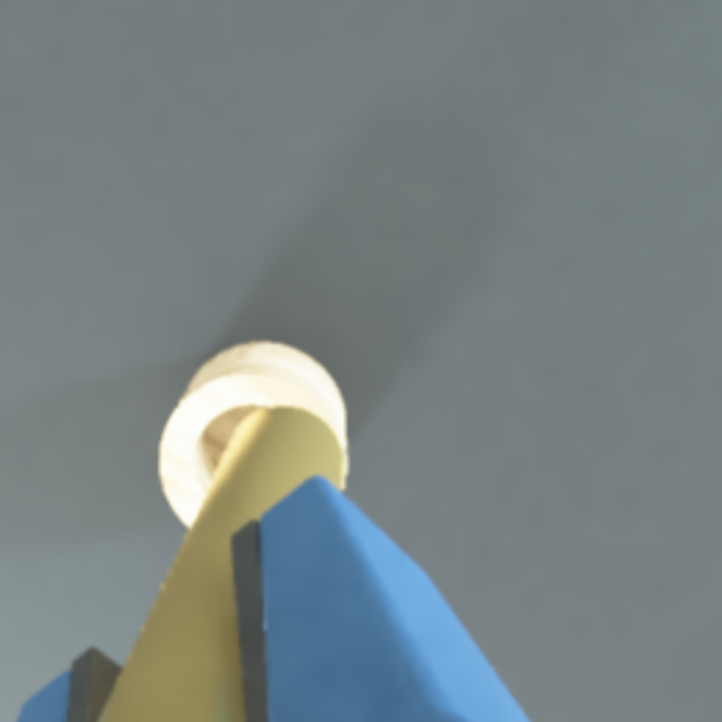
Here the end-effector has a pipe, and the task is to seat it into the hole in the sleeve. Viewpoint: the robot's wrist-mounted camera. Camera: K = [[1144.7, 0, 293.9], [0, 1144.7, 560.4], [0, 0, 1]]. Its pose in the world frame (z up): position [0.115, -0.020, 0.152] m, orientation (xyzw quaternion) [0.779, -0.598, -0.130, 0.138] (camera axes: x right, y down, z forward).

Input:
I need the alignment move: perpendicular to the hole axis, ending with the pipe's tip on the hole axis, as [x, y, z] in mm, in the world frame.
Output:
[-4.5, 3.4, 0.0]

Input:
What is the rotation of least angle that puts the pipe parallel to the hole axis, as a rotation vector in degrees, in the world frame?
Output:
[2, 1, 0]

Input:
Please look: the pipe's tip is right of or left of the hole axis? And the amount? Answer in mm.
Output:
4 mm right

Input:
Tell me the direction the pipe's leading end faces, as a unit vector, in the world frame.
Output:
[0.02, -0.04, -1.00]

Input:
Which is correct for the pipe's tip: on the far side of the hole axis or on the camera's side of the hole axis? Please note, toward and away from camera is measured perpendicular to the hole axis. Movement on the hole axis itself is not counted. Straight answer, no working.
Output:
camera's side

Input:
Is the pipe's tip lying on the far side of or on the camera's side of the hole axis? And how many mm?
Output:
4 mm to the camera's side

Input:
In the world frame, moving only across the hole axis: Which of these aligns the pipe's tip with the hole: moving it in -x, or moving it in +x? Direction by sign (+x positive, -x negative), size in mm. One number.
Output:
-4

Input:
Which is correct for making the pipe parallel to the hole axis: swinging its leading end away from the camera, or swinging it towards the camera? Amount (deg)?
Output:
1° away

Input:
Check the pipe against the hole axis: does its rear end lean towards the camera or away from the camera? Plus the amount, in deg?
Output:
1° away

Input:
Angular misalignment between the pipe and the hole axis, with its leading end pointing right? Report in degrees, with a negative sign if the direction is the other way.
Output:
2

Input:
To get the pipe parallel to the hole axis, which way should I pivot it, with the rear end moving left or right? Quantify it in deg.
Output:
2° right

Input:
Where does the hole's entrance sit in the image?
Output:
[252, 466]

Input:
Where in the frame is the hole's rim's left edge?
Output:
[192, 453]

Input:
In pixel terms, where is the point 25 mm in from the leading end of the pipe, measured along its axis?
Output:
[261, 543]

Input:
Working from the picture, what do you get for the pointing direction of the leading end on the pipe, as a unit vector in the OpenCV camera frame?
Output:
[0.08, -0.38, 0.92]

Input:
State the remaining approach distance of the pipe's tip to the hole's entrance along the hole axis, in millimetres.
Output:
10 mm
